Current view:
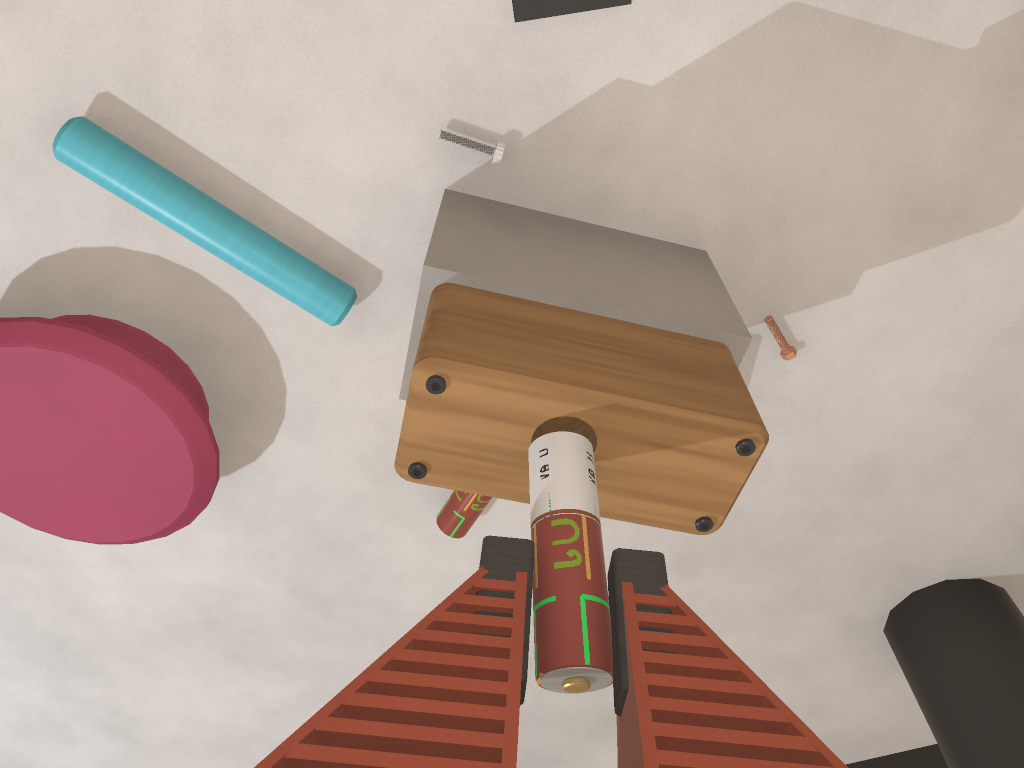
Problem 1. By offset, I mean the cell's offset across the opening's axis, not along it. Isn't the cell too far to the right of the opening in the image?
No
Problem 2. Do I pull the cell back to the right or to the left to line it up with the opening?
right
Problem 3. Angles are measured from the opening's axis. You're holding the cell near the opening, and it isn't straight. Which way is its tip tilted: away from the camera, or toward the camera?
toward
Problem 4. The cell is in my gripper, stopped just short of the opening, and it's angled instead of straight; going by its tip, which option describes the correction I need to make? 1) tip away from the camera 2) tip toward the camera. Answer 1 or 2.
1
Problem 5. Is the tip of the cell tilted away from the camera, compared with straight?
No
